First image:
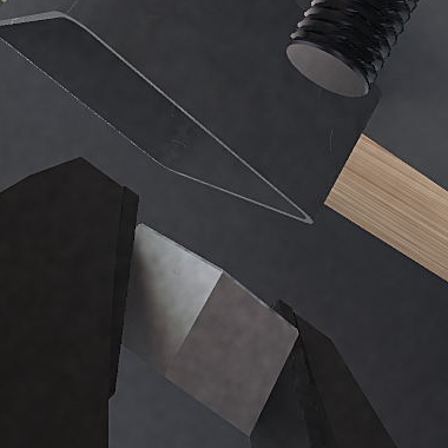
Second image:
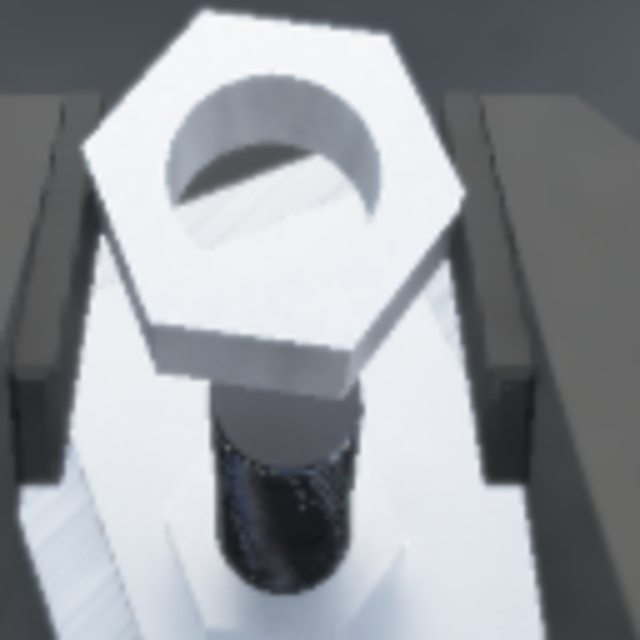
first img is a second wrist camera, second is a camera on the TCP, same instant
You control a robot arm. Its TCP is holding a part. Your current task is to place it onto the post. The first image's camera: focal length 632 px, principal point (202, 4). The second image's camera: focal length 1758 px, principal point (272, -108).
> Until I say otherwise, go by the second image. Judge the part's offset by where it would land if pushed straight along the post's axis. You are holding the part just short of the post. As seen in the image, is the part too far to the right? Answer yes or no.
No
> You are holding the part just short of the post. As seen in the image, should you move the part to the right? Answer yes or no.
Yes
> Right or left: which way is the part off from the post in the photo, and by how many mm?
Left, 1.2 mm
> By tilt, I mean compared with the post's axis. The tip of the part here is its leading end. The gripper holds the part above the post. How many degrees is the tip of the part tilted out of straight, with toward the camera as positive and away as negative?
-5°
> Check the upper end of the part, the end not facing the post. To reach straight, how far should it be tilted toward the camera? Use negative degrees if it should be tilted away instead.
-5°
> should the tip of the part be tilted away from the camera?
no
